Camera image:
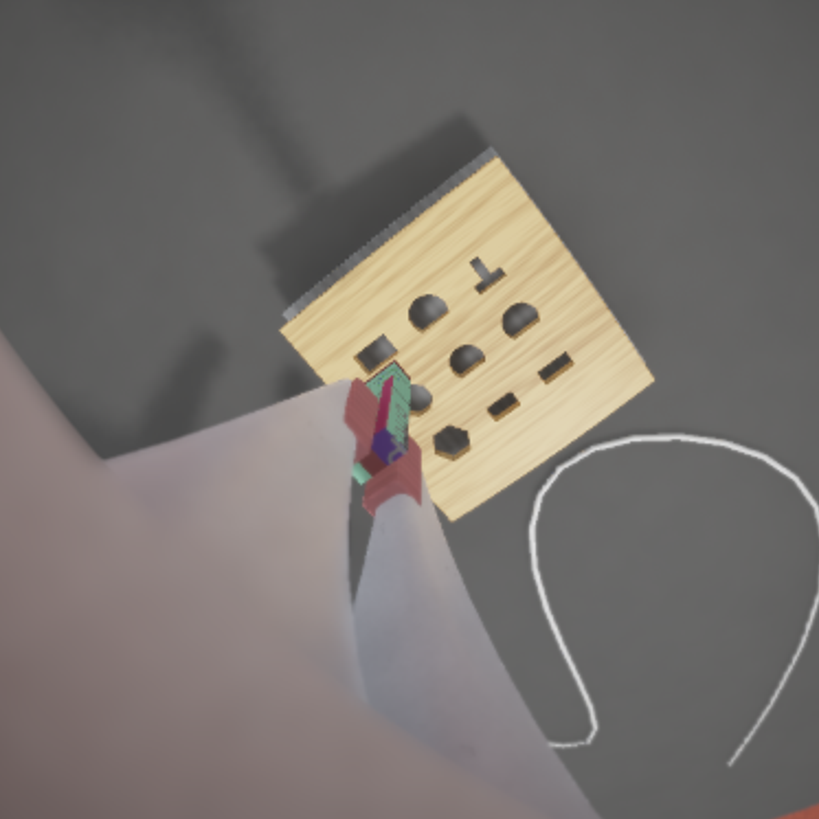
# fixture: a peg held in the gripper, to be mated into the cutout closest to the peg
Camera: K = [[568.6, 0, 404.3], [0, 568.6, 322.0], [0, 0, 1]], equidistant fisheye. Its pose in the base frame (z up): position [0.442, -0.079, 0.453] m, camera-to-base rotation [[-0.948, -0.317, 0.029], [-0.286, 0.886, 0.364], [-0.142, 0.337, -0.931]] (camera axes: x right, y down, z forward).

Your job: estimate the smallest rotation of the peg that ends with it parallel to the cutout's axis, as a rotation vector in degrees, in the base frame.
[-2, 0, 0]
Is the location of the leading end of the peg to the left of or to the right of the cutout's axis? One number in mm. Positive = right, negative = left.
4
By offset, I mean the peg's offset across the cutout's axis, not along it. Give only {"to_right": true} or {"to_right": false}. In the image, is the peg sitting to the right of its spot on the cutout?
{"to_right": true}
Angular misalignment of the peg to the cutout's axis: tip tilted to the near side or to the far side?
Far side
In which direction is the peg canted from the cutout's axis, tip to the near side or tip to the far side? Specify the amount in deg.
2.1 degrees to the far side
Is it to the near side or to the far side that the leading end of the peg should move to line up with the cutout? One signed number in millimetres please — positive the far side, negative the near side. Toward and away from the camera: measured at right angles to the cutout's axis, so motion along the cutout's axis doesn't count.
4
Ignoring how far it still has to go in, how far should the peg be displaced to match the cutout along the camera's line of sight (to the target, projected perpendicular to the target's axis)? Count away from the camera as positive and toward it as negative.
+4 mm
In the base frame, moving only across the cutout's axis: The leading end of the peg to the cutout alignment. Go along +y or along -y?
+y
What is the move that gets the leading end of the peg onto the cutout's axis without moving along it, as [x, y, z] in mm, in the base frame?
[4.0, 4.3, 0.8]
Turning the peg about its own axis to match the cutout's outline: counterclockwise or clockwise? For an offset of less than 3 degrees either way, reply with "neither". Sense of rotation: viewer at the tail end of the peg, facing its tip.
neither
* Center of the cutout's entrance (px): [375, 355]
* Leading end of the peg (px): [385, 381]
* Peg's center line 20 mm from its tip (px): [380, 410]
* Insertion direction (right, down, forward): [0.03, -0.26, 0.97]
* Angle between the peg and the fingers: 0.0 degrees
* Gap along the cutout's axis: 30 mm
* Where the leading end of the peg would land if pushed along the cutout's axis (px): [392, 345]
